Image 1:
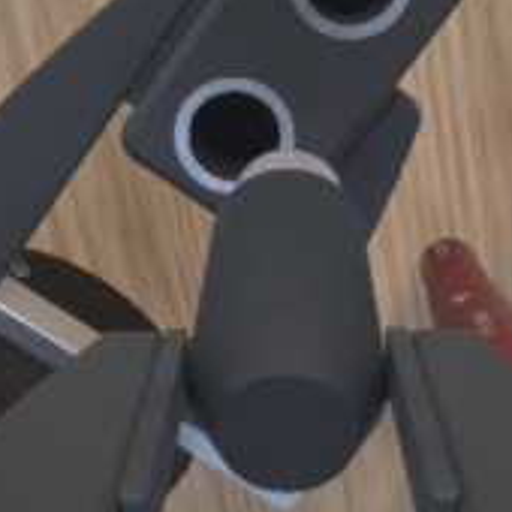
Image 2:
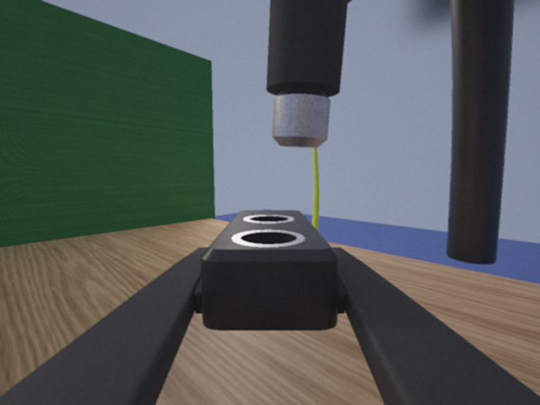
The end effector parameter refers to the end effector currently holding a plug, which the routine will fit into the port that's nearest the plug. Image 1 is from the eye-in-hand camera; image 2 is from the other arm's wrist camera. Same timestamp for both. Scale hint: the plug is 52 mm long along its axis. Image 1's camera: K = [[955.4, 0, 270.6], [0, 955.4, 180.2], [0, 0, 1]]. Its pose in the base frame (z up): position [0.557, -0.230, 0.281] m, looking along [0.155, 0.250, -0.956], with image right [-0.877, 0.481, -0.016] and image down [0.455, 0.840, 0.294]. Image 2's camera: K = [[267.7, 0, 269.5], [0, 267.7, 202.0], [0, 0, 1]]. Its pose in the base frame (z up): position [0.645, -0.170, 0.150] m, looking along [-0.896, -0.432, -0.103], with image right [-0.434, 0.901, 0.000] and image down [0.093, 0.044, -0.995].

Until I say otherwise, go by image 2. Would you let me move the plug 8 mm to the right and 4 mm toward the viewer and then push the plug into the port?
No. That move goes the wrong way. Swing the plug's back end 3° to the left and 4° away from the viewer, pivoting on its leading end. Shift the plug 8 mm to the left and 4 mm toward the viewer. Then slide it straight in.
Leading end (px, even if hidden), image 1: [288, 194]
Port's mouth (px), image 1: [234, 136]
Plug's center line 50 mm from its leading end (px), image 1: [286, 419]
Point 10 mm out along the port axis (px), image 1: [230, 153]
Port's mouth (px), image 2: [268, 237]
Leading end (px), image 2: [298, 146]
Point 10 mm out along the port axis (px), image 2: [268, 199]
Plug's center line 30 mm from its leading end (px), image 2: [307, 23]
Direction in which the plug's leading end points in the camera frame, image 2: [-0.05, 0.98, 0.18]
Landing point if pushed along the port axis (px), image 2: [297, 234]
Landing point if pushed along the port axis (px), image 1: [287, 148]
